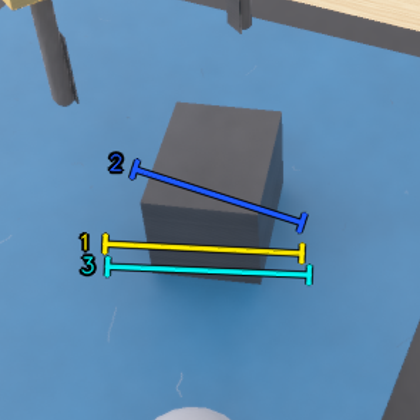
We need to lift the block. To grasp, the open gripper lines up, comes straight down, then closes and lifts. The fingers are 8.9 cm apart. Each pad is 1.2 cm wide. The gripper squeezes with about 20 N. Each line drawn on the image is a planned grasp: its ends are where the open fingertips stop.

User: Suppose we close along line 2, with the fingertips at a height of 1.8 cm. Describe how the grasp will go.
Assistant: It's held firmly, and lifts cleanly.
